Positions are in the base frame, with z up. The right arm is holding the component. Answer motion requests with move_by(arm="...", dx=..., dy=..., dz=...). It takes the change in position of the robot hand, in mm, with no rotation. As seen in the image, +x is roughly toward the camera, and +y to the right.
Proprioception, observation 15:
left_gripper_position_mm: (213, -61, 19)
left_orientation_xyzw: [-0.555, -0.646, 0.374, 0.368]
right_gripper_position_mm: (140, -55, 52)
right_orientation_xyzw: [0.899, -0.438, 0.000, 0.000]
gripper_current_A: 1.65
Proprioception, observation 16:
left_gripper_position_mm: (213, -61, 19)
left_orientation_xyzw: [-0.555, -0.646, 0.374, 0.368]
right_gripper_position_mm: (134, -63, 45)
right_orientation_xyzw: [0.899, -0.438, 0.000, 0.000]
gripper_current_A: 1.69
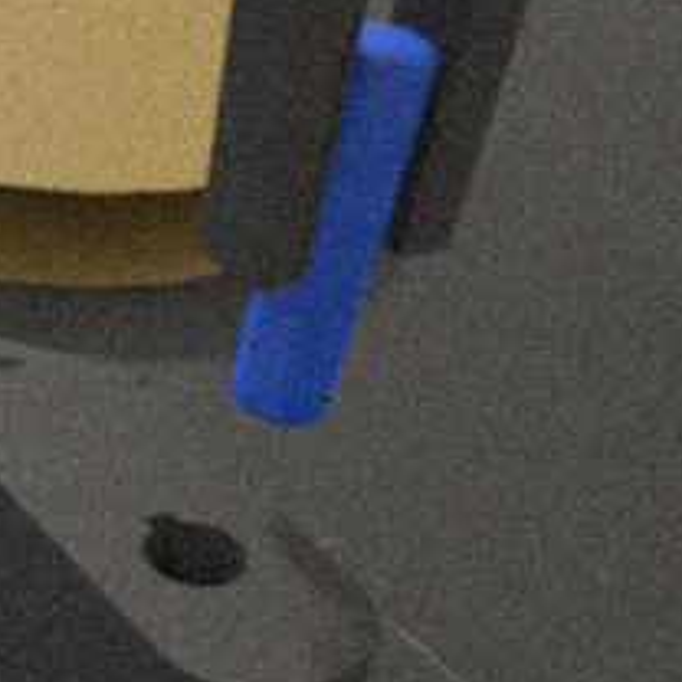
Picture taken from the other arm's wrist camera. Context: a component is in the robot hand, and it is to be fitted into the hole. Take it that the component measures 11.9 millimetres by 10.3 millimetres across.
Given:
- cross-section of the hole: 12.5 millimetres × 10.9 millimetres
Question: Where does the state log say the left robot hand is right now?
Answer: (213, -61, 19)
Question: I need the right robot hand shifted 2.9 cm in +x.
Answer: move_by(arm="right", dx=29, dy=0, dz=0)
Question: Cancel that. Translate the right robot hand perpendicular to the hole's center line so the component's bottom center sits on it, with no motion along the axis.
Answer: move_by(arm="right", dx=16, dy=-6, dz=0)
